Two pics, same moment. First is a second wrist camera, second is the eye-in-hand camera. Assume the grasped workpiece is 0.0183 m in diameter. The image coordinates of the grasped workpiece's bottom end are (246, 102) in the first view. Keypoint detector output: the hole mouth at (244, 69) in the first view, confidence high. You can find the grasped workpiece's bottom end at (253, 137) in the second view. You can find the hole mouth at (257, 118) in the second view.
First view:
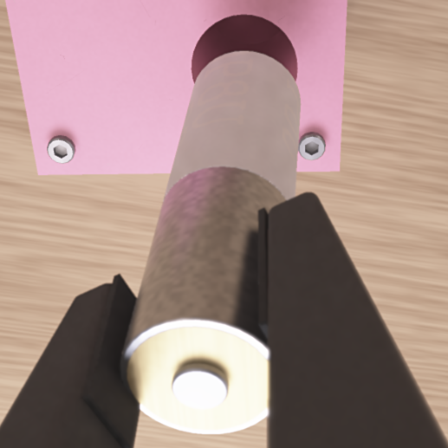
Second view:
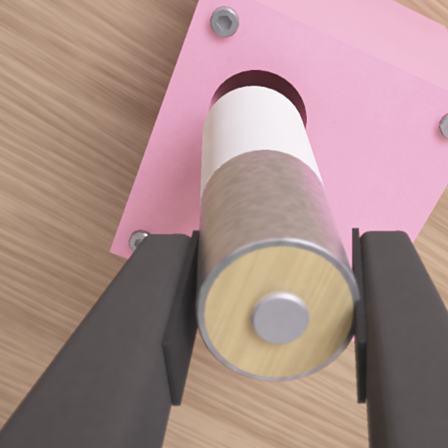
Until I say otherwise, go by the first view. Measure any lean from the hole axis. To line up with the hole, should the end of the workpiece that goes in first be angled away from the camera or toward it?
away
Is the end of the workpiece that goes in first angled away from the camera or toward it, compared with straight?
toward
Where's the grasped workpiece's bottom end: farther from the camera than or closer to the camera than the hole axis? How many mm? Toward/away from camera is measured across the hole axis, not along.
1.2 mm farther
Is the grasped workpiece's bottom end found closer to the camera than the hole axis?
No
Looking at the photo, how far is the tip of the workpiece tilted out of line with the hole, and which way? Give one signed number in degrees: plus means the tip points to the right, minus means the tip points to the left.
3°
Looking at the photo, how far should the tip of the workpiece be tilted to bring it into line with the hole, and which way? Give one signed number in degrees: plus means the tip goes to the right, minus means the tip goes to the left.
-3°
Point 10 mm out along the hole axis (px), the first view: (243, 89)
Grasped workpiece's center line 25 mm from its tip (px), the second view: (261, 186)
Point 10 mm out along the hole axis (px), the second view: (255, 138)
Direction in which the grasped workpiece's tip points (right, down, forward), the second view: [-0.12, -0.50, 0.86]
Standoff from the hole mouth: 12.8 mm
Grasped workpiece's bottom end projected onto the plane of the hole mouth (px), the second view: (257, 112)
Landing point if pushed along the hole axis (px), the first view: (247, 75)
